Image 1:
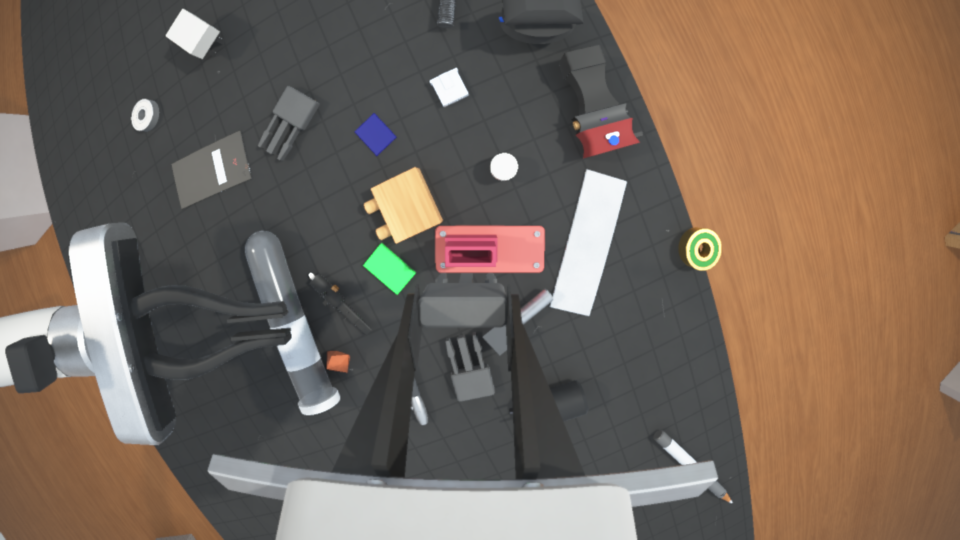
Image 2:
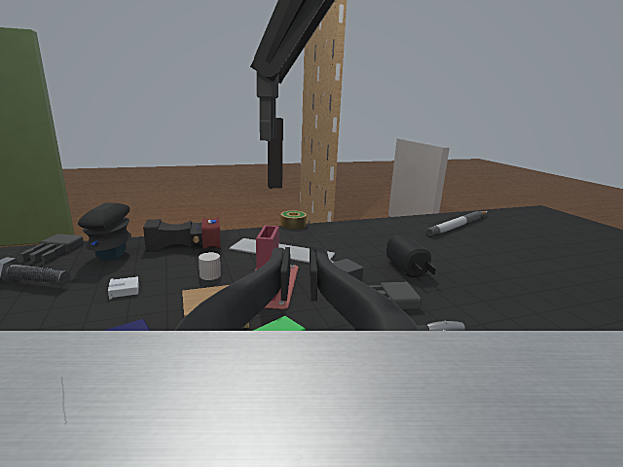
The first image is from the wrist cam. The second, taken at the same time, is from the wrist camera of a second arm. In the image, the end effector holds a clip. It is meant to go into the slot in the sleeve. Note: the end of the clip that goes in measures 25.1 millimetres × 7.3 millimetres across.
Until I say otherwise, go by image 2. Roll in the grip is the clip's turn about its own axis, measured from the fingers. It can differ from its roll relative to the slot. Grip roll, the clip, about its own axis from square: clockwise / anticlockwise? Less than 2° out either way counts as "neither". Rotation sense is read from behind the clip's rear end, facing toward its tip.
neither

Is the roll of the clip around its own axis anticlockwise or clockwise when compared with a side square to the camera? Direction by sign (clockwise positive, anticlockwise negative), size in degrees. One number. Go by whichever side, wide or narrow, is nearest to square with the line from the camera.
10.4

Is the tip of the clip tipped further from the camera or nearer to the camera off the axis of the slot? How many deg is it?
0.0°
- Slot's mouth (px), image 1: (470, 256)
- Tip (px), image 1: (467, 280)
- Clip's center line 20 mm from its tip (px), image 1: (465, 291)
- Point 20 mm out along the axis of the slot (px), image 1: (469, 262)
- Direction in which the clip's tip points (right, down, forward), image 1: [0.00, -0.18, 0.98]
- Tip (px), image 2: (268, 139)
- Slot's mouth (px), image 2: (268, 231)
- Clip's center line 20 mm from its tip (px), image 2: (268, 108)
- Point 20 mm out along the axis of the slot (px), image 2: (268, 206)
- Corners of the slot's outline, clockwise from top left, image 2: (266, 226), (276, 226), (270, 237), (259, 237)
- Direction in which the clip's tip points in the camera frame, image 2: [-0.03, 0.94, 0.35]
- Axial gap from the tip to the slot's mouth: 68.2 mm
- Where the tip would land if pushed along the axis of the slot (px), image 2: (268, 231)
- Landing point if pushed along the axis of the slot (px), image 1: (470, 256)
